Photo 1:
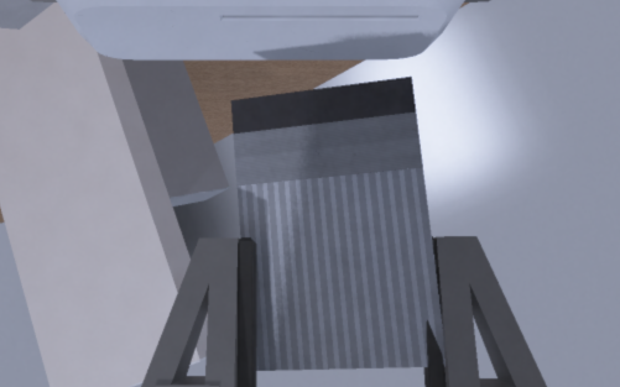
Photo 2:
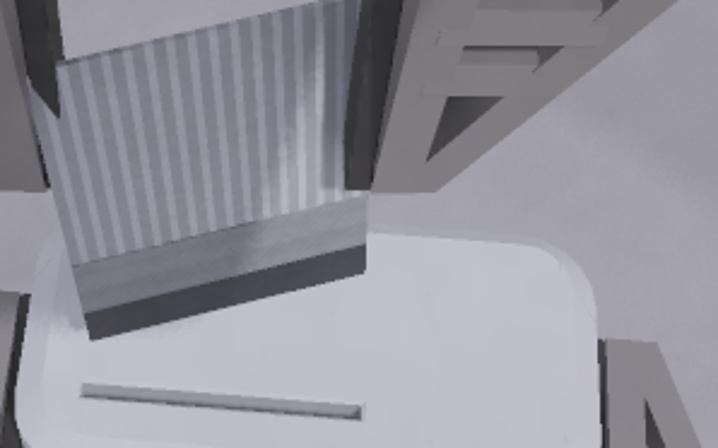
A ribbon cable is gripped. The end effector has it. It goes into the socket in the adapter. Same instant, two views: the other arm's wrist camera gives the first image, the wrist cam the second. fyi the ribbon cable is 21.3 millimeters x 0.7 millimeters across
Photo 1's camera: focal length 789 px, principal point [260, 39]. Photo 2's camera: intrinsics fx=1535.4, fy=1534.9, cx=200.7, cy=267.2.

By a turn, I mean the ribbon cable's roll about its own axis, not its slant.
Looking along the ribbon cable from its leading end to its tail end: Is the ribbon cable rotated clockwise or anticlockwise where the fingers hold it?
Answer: clockwise
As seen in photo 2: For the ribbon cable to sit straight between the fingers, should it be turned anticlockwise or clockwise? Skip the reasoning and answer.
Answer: clockwise
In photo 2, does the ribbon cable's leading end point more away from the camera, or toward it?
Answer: away
